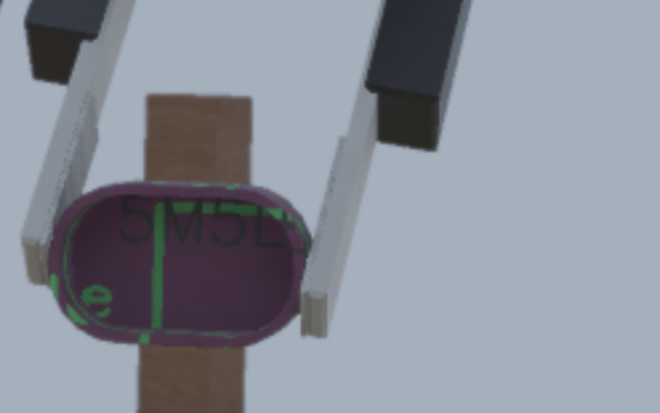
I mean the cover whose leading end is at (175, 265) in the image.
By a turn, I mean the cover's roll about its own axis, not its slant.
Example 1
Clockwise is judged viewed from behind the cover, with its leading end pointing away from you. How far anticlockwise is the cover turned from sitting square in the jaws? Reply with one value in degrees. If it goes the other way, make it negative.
-8.5
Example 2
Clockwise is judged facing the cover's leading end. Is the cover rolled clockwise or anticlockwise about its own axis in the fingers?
Anticlockwise
